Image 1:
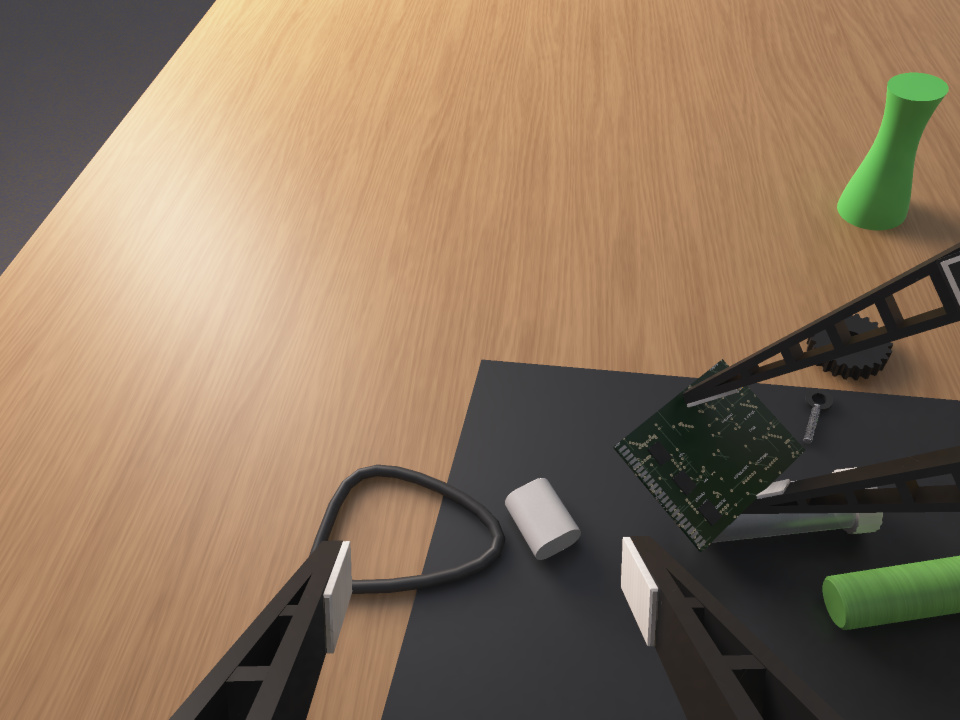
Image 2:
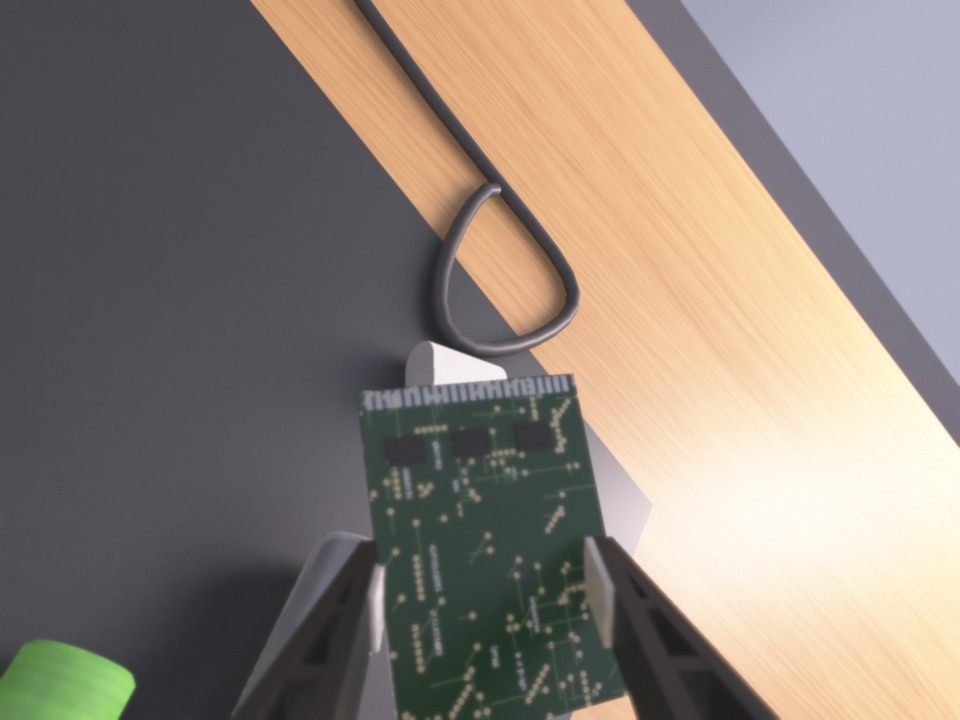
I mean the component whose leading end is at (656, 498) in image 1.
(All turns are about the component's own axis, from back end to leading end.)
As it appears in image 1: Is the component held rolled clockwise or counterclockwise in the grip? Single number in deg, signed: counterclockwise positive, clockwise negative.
17
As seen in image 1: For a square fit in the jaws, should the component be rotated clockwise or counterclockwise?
clockwise
